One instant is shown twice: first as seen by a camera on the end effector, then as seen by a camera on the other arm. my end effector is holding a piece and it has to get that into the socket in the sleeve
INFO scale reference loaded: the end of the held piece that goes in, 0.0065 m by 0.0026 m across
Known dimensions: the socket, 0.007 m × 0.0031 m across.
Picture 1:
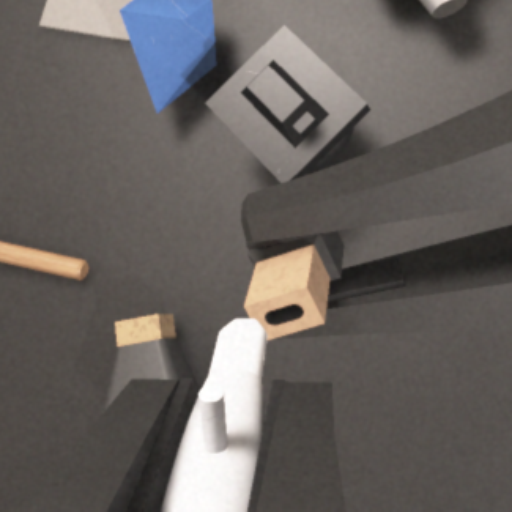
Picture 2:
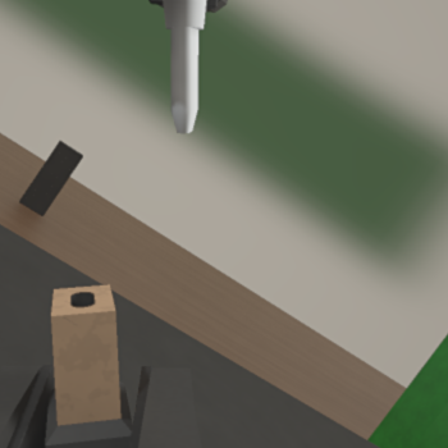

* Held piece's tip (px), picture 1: (245, 323)
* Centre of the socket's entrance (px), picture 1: (284, 314)
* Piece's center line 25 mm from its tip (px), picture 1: (219, 460)
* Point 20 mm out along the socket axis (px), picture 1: (267, 398)
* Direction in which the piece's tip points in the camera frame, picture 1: [0.03, -0.34, 0.94]
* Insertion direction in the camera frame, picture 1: [0.09, -0.39, 0.92]
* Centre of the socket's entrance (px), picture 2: (82, 299)
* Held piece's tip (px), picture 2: (184, 131)
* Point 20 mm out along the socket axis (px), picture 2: (74, 144)
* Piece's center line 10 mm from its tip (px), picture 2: (184, 50)
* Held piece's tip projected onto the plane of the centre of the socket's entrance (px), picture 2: (191, 297)
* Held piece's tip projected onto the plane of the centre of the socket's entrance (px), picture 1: (267, 243)
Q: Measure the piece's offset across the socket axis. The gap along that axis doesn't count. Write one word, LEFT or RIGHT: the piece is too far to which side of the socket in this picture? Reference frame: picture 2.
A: RIGHT
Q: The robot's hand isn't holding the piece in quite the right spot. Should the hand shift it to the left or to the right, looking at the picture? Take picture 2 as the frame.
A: It should shift it to the left.
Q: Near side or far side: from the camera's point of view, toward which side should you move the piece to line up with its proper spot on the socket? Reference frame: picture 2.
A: Far side
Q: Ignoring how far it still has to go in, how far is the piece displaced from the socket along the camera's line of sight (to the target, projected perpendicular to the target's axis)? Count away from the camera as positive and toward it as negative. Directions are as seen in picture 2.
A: -2 mm
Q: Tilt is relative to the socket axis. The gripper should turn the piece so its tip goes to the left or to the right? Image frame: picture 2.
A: So the tip goes to the right.
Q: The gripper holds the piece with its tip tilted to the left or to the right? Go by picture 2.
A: The tip is tilted to the left.
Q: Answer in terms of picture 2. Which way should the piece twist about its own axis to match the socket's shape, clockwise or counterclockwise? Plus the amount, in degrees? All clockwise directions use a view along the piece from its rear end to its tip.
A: Counterclockwise, 22°
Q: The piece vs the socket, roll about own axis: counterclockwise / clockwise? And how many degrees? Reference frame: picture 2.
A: Clockwise, 22°
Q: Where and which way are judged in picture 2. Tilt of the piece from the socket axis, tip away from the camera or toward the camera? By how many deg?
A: Away, 4°
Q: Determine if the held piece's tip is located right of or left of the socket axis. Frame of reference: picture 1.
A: Left
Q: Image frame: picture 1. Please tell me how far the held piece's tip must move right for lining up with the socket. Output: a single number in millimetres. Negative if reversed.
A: 5
